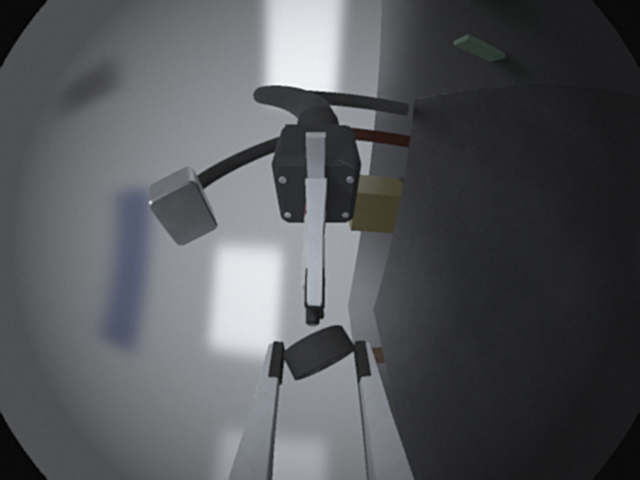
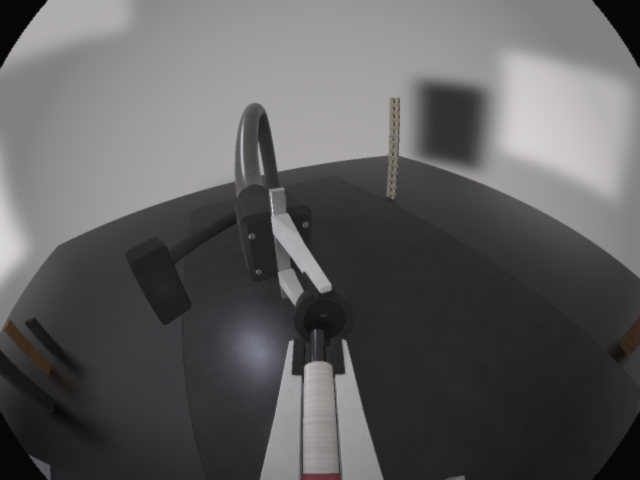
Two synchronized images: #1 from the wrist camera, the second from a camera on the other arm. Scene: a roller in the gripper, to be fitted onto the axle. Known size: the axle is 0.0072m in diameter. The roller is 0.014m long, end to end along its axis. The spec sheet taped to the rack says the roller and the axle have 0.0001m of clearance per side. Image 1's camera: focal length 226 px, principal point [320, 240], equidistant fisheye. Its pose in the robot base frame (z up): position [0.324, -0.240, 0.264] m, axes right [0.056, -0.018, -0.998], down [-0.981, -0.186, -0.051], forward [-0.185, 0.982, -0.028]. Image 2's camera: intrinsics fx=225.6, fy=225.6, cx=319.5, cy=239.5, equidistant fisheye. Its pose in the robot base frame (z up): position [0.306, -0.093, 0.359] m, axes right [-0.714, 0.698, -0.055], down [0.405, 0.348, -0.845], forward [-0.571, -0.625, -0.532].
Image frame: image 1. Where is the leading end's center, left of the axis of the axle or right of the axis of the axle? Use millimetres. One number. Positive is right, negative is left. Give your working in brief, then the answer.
Leading end at [312, 341], axle at [312, 325]
Gap along the axis ≈ 7.5 mm
Pushed straight on, it lands at [312, 327]
Its miss has a component of 0.3 px right
Scale that way ≈ 2.03 px/mm
Offset = 0.3 / 2.03 = 0.1 mm
=> 0.1

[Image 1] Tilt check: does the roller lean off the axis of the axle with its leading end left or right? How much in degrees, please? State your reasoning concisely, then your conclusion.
Leading end at [312, 341]
10 mm back along its center line: [322, 358]
If it were straight, that would be at [312, 361]
The difference has a component of 9.9 px right
At about 2.1 px/mm, that's 9.9 / 2.1 = 4.7 mm
Its rear end leans asin(4.7 / 10) = 28° that way, so its leading end points left
=> 28° left

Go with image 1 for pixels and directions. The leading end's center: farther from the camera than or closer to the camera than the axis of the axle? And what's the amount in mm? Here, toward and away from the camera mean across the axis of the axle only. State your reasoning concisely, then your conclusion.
Image 1: leading end at [312, 341], axle at [312, 325]
Image 2: leading end at [324, 320], axle at [317, 331]
Let g be the gap along the axis, d the offset away from image 1's camera, and s the offset to the right in image 1
s ≈ 0.2 mm
In image 1 it looks 8.2 mm out along the axis: 0.97 g + 0.25 d = 8.2
In image 2 it looks 3.8 mm across the axis (right is positive): 1.0 d + 0.03 s = 3.8
Solving: g = 7.5 mm, d = 3.8 mm
=> 3.8 mm farther

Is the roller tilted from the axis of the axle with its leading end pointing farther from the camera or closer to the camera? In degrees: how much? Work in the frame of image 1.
3° farther
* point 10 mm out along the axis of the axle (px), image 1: [312, 345]
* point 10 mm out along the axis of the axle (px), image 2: [317, 316]
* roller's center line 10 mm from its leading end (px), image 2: [323, 313]
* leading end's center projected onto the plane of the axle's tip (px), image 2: [325, 331]

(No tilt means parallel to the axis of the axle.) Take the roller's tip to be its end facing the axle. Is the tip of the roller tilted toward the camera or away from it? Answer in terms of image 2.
toward

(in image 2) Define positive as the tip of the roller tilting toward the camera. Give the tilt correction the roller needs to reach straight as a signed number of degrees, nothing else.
-28

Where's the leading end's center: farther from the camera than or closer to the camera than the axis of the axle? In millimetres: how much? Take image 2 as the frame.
0.1 mm farther
